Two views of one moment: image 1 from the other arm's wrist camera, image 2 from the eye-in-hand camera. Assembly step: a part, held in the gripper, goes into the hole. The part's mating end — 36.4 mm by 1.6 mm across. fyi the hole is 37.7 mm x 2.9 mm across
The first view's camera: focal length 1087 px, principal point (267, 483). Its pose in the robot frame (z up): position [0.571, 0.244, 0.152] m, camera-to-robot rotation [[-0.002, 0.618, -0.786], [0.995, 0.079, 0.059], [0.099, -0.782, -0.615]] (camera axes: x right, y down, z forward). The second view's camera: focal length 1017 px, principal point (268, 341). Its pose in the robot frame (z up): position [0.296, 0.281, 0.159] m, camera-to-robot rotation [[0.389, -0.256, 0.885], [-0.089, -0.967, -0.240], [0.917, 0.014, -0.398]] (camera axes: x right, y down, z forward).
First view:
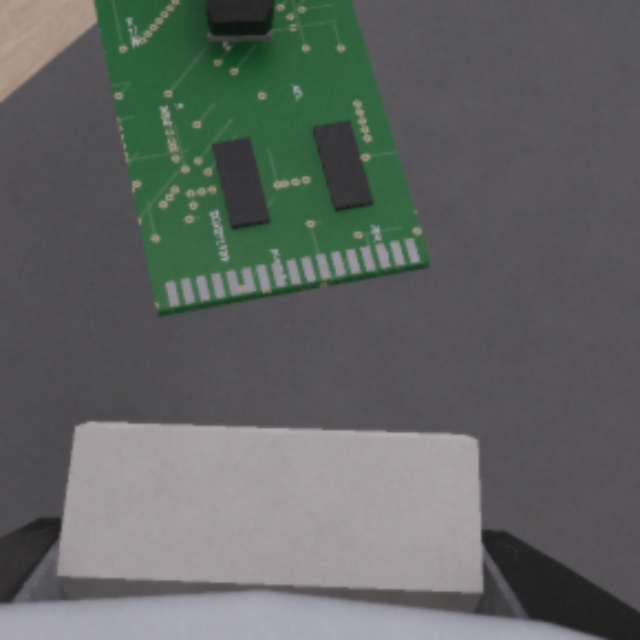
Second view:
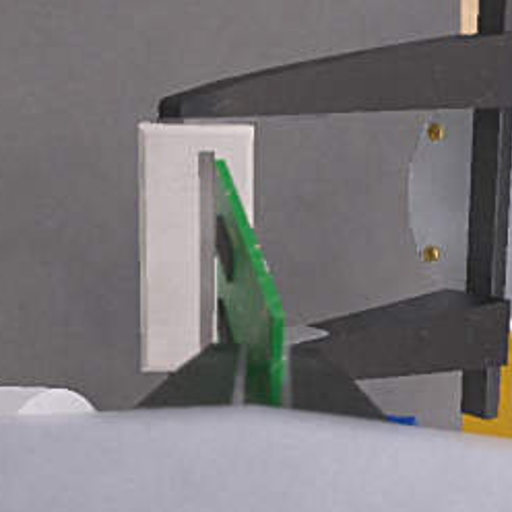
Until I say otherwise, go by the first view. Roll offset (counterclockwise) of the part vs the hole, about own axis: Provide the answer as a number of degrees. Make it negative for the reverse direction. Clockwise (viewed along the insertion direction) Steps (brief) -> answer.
Across its leading end, its midline runs from (157, 314) to (430, 265)
Matched to the hole, that would run from (158, 316) to (430, 263)
So it's rolled about 2° counterclockwise
So: 2
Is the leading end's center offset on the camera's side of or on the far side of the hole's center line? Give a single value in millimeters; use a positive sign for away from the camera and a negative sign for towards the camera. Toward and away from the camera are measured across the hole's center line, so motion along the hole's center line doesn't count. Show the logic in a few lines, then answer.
Leading end at (295, 289), hole at (276, 455)
Gap along the axis ≈ 23.2 mm
Pushed straight in, it lands at (288, 449)
Its miss has a component of 5.9 px towards the camera
Scale that way ≈ 3.55 px/mm
Offset = 5.9 / 3.55 = 1.7 mm
So: -1.7
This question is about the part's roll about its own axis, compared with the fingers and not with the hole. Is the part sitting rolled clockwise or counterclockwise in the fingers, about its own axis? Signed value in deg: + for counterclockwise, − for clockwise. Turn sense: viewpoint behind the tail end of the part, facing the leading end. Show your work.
Across its leading end, its midline runs from (157, 314) to (430, 265)
Square in the fingers, that would run from (158, 316) to (430, 263)
So it's rolled about 1° counterclockwise
So: 1
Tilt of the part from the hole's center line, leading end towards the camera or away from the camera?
Away
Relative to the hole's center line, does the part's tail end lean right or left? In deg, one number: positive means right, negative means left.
-15
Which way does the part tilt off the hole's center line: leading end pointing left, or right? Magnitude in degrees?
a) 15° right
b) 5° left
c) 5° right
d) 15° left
a
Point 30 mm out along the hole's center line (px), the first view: (286, 253)
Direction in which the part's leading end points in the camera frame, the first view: [0.21, 0.92, -0.32]
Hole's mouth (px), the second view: (206, 252)
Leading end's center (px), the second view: (219, 264)
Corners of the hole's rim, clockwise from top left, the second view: (198, 150), (214, 150), (214, 350), (198, 350)
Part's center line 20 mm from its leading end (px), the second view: (236, 319)
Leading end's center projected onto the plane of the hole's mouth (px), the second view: (215, 245)
